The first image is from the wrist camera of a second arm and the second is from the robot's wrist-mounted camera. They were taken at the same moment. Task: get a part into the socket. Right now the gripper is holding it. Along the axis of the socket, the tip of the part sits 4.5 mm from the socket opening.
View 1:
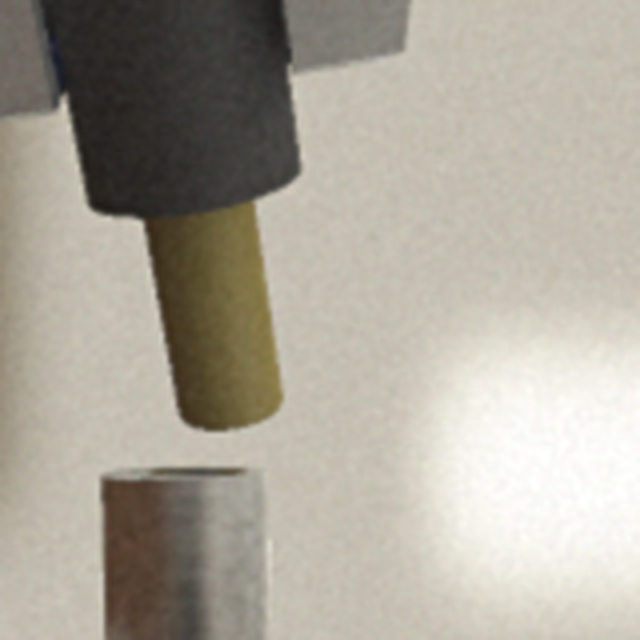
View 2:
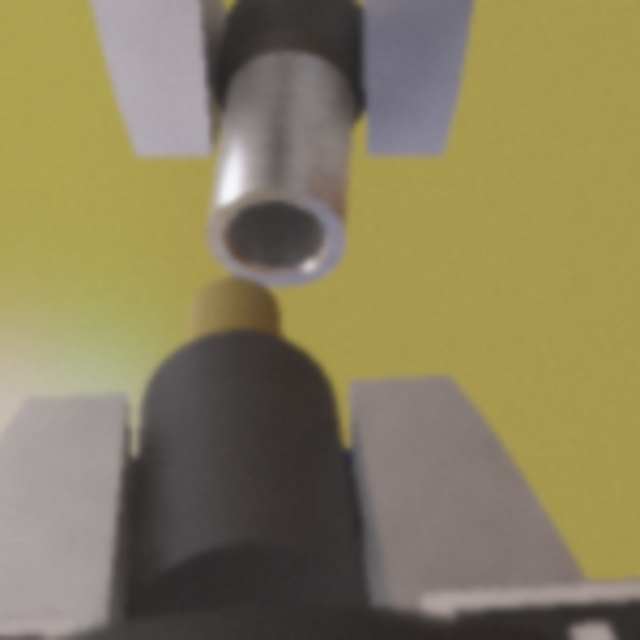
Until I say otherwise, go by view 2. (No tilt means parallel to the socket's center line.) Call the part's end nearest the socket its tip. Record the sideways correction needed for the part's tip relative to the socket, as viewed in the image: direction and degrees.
Right, 4.8°
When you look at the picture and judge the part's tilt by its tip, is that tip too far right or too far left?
The tip is too far left.
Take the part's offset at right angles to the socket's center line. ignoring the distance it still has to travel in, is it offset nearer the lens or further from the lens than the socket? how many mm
further from the lens, 5.9 mm
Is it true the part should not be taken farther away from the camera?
Yes
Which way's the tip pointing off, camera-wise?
Away from the camera.
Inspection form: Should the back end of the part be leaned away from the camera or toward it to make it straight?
The back end should be leaned 22.2° away from the camera.
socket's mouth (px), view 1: (184, 472)
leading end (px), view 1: (231, 409)
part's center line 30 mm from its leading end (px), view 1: (166, 20)
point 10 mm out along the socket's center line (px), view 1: (180, 339)
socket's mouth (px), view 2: (276, 239)
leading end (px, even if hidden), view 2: (234, 316)
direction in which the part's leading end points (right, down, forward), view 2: [-0.05, -0.36, 0.93]
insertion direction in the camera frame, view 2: [0.07, -0.68, 0.73]
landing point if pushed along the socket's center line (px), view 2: (238, 280)
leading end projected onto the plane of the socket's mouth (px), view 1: (232, 465)
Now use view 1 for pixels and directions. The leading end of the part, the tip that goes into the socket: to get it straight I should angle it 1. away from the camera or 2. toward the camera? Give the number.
2
